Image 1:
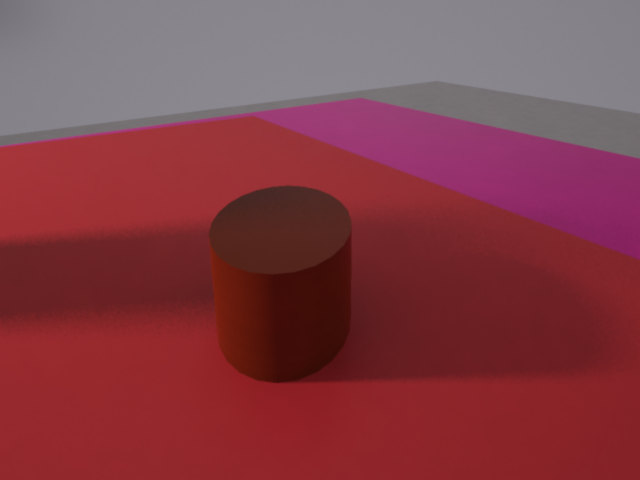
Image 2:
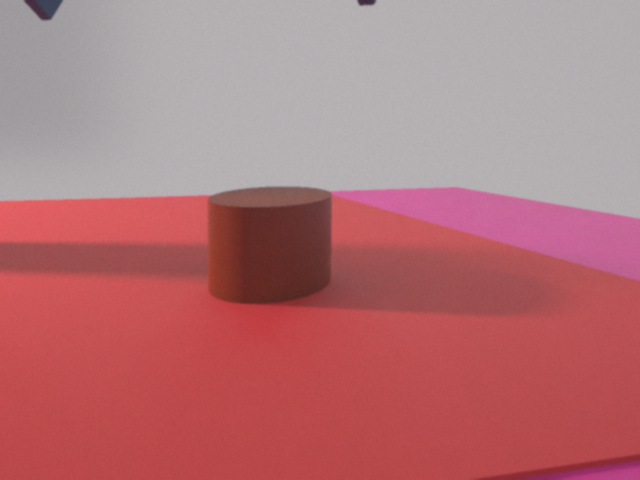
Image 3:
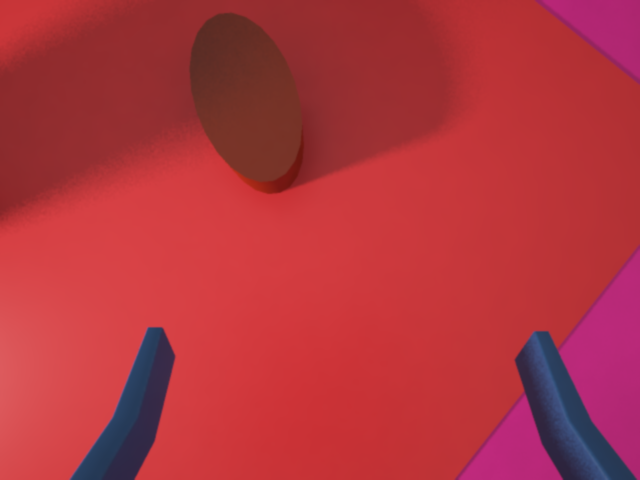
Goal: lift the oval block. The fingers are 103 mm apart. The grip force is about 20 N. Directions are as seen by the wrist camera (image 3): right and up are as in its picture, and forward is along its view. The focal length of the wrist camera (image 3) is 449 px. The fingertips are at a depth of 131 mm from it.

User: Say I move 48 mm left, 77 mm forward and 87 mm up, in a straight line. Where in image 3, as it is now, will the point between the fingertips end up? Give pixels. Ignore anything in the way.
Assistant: (232, 116)

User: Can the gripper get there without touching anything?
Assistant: Yes

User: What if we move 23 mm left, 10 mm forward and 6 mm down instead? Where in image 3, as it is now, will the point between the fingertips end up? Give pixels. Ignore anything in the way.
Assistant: (272, 355)

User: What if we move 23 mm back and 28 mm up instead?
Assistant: (353, 249)
